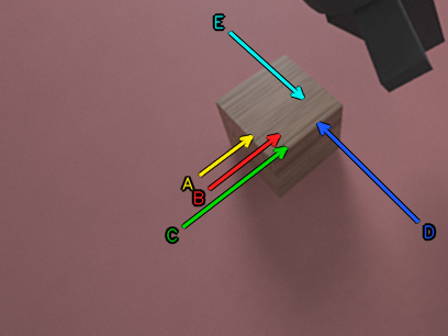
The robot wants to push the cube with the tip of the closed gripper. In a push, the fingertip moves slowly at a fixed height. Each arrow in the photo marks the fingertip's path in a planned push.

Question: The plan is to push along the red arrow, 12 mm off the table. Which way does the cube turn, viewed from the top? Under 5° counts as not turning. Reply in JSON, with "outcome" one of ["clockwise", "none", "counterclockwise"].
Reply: {"outcome": "none"}

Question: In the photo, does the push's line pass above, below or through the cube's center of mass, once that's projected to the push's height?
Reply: Through it

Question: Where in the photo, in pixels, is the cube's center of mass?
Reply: (282, 126)

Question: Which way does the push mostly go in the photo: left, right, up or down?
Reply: right

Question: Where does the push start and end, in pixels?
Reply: From (210, 188) to (278, 135)
